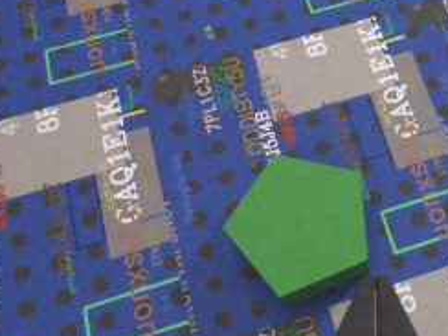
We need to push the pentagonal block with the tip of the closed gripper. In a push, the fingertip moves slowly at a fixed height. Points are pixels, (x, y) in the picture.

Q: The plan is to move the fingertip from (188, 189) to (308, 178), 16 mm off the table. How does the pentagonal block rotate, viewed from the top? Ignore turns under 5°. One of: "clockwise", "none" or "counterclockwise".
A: clockwise
